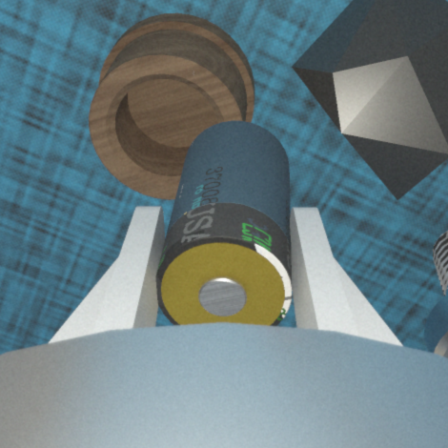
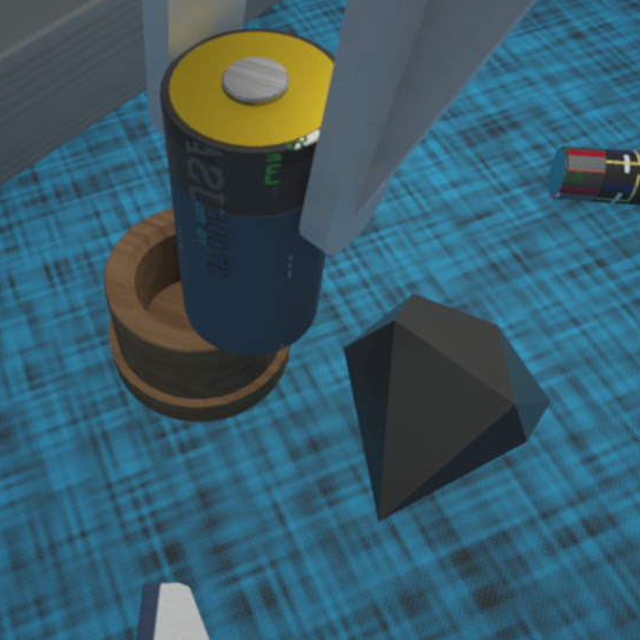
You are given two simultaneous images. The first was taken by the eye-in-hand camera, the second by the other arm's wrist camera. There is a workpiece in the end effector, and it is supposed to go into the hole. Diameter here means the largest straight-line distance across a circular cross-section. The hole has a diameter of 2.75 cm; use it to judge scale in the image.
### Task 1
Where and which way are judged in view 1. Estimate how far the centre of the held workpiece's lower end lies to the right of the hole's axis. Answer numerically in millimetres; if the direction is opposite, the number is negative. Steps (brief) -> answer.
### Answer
Leading end at [237, 169], hole at [166, 133]
Gap along the axis ≈ 11.8 mm
Pushed straight in, it lands at [239, 147]
Its miss has a component of 74.9 px right
Scale that way ≈ 3.84 px/mm
Offset = 74.9 / 3.84 = 19.5 mm
Final answer: 19.5

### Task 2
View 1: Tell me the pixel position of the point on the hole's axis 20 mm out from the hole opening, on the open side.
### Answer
[154, 169]

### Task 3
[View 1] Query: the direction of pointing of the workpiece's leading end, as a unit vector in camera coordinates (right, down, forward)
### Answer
[0.05, -0.60, 0.80]

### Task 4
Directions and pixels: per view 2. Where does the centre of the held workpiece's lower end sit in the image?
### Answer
[250, 299]

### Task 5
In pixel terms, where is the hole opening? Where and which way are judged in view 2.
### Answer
[195, 272]

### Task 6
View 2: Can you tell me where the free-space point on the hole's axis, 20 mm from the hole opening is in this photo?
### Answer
[190, 210]

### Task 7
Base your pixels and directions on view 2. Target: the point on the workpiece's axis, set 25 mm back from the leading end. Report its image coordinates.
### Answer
[252, 211]

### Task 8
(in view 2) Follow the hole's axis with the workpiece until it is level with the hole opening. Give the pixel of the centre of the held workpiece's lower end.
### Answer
[249, 332]

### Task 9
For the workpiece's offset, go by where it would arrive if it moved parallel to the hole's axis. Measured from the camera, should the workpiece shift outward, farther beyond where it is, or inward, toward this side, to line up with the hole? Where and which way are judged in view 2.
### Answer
Outward

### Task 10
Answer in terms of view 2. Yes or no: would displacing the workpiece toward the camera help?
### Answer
No
